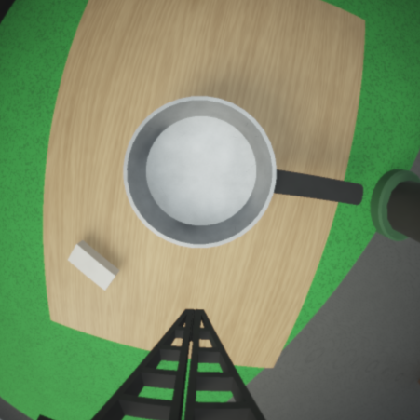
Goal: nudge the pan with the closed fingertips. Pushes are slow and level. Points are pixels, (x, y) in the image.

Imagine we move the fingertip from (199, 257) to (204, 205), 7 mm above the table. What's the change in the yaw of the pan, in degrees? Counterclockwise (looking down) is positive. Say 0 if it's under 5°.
0
